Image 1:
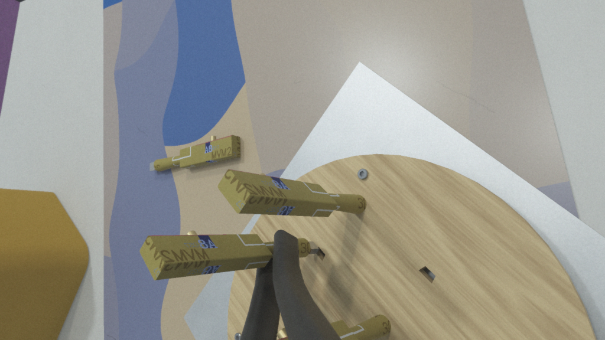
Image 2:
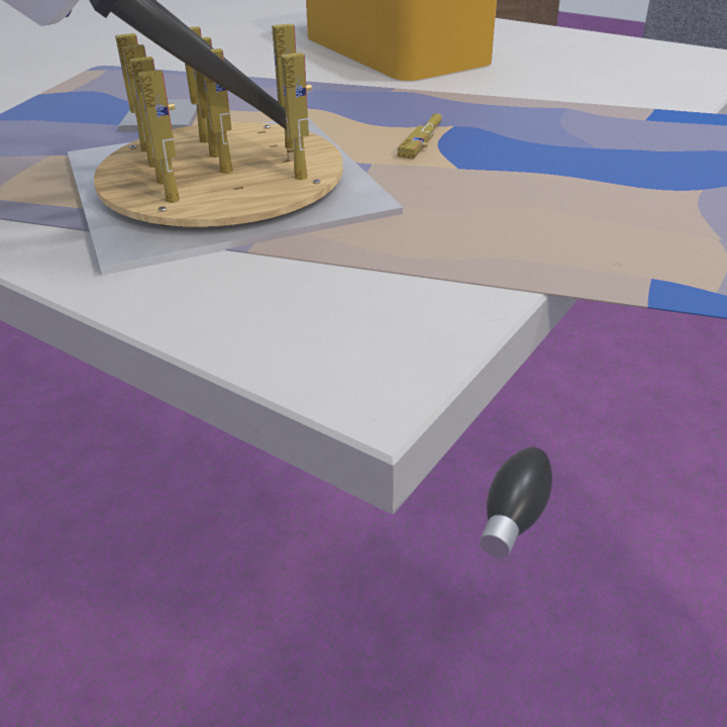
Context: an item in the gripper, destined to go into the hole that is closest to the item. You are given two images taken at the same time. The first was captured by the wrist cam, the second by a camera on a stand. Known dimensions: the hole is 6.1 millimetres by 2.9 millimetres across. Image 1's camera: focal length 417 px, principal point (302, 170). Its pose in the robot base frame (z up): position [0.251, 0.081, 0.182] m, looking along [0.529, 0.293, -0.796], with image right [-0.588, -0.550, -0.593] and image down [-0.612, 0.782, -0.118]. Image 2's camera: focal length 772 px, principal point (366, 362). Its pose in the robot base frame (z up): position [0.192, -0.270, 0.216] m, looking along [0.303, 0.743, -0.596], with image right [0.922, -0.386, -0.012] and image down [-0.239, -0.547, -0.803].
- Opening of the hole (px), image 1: (319, 253)
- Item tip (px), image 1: (314, 246)
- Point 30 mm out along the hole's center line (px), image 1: (271, 256)
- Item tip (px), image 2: (292, 160)
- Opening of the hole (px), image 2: (286, 161)
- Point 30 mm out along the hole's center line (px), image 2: (282, 110)
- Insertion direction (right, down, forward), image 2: [0.01, 0.80, 0.60]
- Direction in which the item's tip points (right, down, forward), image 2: [0.01, 0.82, 0.57]
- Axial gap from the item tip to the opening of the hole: 0 mm
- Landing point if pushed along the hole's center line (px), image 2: (292, 160)
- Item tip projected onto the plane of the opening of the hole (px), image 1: (315, 246)

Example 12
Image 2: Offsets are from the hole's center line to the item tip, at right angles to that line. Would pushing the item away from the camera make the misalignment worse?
Yes

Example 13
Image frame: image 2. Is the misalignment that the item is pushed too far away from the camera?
Yes

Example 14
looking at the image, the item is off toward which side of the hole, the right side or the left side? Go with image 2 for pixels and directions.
the right side

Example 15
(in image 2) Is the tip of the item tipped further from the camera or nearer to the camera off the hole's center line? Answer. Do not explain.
Nearer

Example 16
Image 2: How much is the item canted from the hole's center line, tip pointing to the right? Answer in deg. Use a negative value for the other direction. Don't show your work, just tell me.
0
